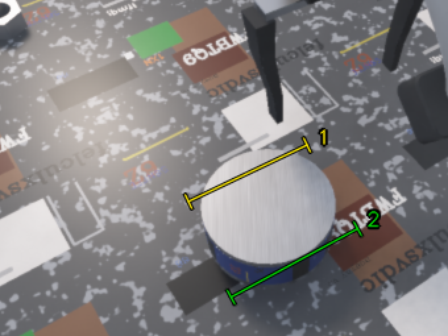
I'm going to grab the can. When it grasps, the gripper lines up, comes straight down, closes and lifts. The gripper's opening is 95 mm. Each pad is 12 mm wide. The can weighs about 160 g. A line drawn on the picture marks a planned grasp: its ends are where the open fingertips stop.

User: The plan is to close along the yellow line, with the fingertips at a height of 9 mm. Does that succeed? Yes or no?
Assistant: No
